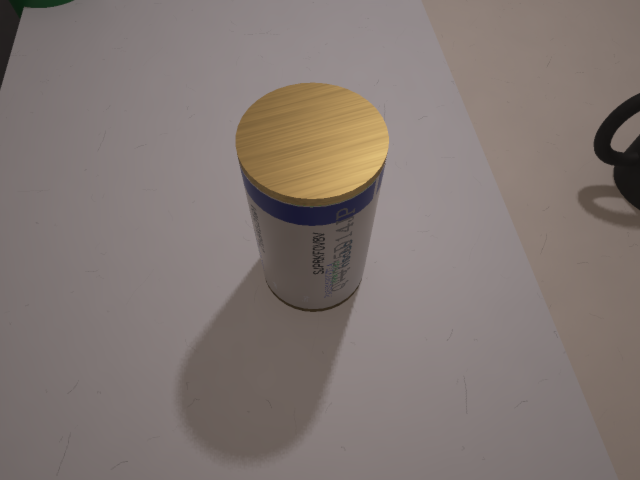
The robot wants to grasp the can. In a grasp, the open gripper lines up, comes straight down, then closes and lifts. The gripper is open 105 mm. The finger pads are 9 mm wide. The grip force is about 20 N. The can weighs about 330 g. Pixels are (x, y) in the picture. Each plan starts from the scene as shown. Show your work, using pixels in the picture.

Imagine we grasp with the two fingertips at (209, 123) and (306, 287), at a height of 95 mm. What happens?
Way in: clear.
The fingers overlap it by 27 mm from their tips.
They meet a corner or a slope.
That's too steep for friction to hold.
Answer: It slips out as the fingers close.

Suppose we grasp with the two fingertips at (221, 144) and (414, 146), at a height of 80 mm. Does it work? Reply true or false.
Way in: clear.
The fingers overlap it by 42 mm from their tips.
They meet a corner or a slope.
That's too steep for friction to hold.
Answer: false

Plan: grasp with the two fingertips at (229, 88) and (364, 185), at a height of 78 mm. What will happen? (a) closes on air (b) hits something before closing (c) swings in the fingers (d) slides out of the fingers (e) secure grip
Way in: a finger hits the can at (382, 124).
Answer: b
